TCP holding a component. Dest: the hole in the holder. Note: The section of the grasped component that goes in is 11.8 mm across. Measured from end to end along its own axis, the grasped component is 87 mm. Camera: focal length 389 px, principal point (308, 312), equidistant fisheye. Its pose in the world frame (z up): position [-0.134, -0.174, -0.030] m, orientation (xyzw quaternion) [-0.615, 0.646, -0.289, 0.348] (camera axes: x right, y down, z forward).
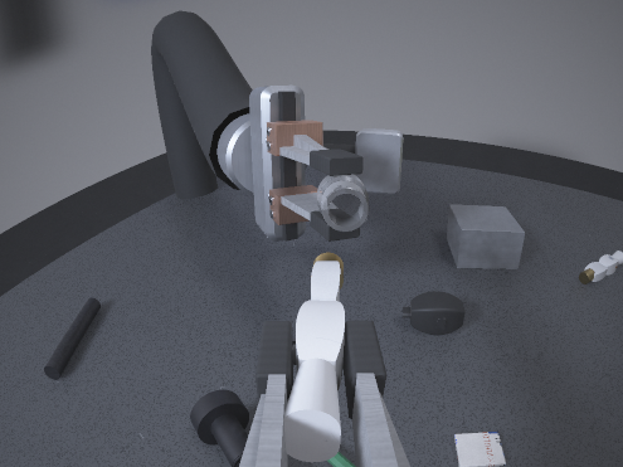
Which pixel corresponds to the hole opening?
(345, 210)
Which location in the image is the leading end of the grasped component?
(328, 266)
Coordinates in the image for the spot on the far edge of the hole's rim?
(348, 226)
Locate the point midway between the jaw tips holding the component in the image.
(318, 343)
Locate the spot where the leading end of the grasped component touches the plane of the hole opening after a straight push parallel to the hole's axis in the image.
(327, 259)
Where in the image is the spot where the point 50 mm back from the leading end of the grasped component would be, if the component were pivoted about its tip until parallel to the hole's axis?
(335, 343)
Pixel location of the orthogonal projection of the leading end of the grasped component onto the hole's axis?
(347, 215)
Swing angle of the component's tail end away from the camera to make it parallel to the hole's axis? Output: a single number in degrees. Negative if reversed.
3
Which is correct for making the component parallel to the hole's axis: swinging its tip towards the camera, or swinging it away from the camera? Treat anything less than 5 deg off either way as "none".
none
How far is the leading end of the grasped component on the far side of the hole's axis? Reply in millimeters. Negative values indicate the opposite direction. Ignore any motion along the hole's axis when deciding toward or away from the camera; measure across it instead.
20
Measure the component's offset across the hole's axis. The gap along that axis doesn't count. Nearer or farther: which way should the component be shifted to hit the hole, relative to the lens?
Nearer
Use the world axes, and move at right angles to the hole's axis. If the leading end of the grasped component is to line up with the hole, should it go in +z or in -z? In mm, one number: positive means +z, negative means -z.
20
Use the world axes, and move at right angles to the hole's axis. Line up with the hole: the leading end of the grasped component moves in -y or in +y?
-y
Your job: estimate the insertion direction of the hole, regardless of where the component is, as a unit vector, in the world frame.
[1.00, 0.00, -0.07]
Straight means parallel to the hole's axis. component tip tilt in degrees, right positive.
4
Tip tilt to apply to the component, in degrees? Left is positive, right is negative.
+4°
